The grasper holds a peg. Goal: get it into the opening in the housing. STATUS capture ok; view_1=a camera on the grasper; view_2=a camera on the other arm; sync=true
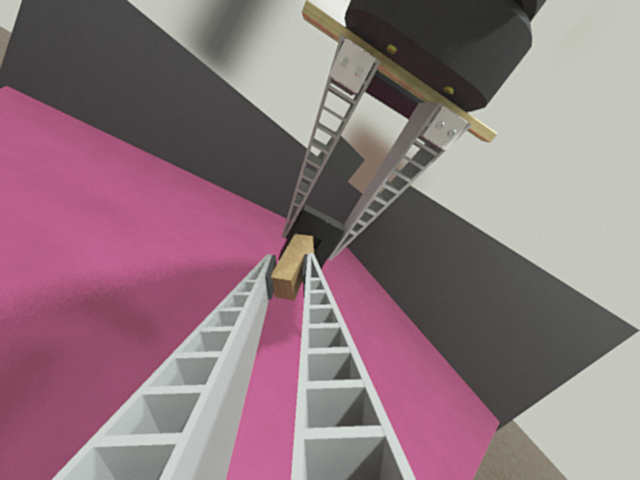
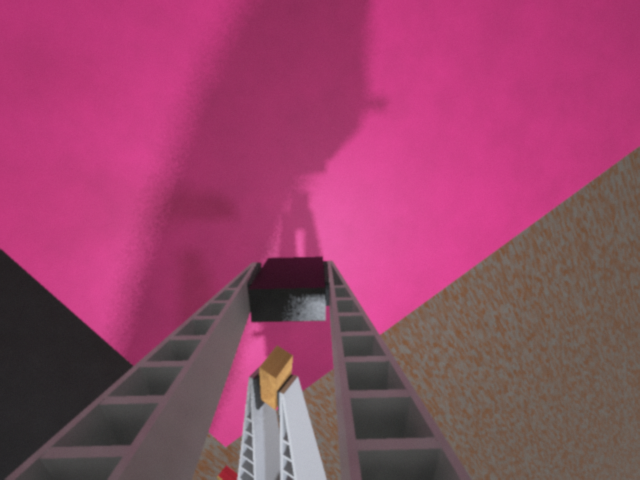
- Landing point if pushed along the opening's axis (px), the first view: (305, 228)
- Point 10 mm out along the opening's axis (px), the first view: (310, 251)
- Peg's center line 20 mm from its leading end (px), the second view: (276, 380)
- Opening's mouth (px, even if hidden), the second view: (293, 299)
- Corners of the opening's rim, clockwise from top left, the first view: (308, 233), (322, 240), (312, 256), (299, 250)

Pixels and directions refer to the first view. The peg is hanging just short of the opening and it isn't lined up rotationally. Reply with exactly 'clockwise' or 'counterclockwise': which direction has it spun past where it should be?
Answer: counterclockwise

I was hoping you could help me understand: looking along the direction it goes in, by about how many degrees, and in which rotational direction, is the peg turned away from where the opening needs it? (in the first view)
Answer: 29° counterclockwise

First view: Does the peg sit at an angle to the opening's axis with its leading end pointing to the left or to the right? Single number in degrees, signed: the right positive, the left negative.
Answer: 15
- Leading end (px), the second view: (276, 361)

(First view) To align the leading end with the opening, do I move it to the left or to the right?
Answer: Right

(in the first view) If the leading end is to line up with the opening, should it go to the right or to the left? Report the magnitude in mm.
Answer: 4.1 mm right
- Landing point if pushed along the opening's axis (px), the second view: (272, 309)
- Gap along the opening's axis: 29.4 mm
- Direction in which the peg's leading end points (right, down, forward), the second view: [0.11, -0.82, -0.56]
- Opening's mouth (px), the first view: (310, 245)

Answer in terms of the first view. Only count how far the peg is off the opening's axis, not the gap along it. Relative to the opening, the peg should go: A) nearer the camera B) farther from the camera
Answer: B
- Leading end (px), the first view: (304, 245)

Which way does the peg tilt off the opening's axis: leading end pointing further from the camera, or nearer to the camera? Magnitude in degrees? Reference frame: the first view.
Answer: 16 degrees nearer
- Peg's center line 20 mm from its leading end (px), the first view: (293, 267)
